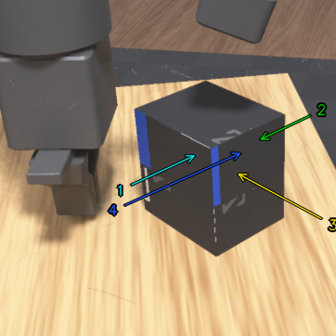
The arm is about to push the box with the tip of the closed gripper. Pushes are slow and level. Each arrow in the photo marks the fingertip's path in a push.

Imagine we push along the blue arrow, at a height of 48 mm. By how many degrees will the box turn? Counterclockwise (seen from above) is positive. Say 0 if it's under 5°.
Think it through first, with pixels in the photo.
The push goes from (124, 205) to (239, 153).
In the photo, it goes mostly right.
The center of mass is at (210, 164). Projected to the push's height, it's at (209, 137).
The push's line passes below the center of mass.
Pushing right, below the center of mass, turns it counterclockwise.
Answer: 46
